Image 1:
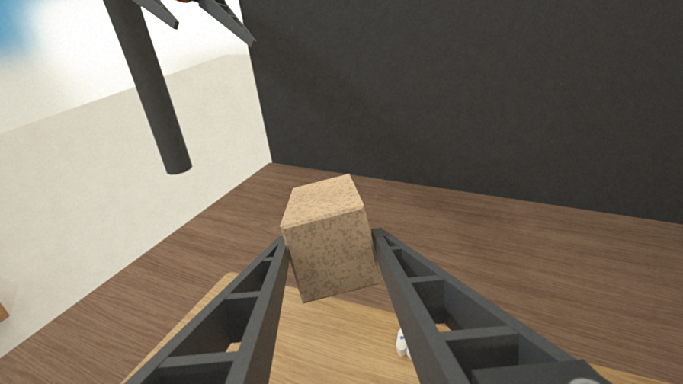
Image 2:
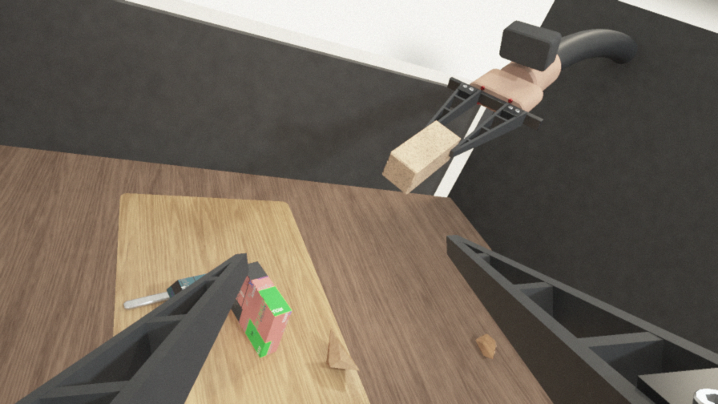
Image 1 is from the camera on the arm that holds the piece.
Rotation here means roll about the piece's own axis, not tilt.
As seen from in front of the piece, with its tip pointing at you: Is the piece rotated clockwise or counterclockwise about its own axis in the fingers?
clockwise
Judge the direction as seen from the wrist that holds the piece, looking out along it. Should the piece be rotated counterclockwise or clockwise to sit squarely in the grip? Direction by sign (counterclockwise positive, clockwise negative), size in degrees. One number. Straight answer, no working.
-10
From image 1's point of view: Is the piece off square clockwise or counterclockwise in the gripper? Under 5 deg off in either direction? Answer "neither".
counterclockwise
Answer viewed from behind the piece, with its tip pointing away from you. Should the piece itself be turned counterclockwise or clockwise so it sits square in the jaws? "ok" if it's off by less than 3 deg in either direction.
clockwise
